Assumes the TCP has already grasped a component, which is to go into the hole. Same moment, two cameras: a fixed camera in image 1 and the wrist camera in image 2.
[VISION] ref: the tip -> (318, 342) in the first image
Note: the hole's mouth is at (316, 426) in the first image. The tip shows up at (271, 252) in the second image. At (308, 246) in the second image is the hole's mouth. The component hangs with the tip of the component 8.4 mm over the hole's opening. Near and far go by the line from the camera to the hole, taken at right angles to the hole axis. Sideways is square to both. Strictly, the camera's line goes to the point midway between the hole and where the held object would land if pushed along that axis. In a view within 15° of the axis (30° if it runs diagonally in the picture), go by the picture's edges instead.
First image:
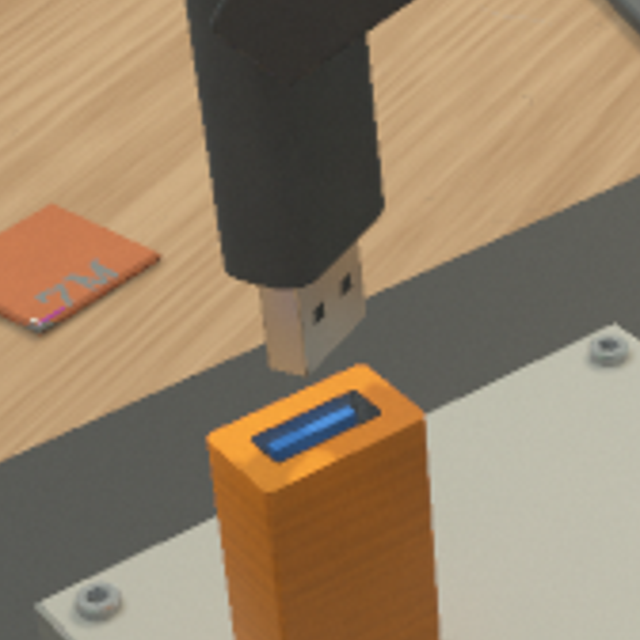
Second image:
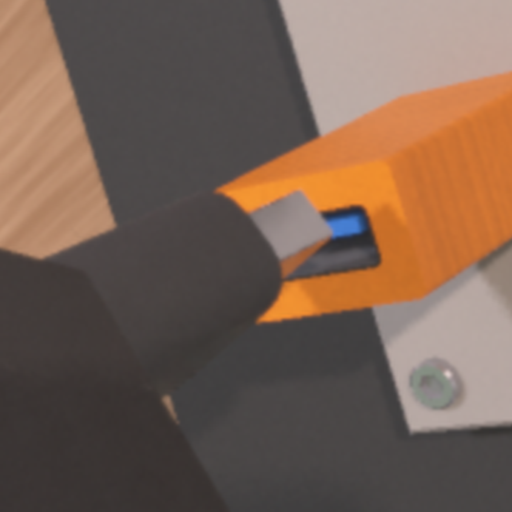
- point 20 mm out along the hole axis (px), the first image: (299, 262)
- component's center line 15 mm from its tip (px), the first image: (302, 213)
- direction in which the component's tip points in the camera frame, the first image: [0.06, 0.85, 0.53]
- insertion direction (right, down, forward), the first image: [0.04, 0.83, 0.55]
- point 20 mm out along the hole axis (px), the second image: (175, 323)
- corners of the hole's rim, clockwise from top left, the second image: (240, 229), (362, 207), (379, 263), (256, 282)
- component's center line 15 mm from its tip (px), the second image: (163, 305)
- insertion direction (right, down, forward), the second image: [0.63, -0.27, 0.73]
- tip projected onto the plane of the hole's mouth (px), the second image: (324, 221)
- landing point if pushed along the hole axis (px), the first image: (325, 409)
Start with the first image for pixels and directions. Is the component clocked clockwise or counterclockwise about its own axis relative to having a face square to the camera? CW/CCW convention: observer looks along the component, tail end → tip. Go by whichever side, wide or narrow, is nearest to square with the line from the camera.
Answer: clockwise
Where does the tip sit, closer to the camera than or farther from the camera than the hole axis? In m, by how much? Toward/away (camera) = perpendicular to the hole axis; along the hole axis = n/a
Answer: 0.0027 m farther
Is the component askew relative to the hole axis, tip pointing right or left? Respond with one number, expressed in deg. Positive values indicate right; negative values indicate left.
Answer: 1
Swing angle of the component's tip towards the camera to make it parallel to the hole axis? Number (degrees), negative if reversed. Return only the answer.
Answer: -2
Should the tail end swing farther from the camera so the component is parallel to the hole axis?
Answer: no
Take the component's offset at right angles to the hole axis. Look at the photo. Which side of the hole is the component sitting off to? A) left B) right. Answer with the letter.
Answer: B
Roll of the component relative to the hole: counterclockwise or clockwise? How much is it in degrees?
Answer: 26° counterclockwise
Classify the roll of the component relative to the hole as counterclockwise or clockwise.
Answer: counterclockwise
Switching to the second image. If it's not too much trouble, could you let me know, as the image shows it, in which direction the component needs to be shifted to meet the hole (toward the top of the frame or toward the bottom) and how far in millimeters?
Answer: Toward the bottom of the frame, 1.0 mm
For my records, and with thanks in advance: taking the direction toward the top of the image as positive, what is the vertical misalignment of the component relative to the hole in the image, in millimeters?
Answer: +1.0 mm
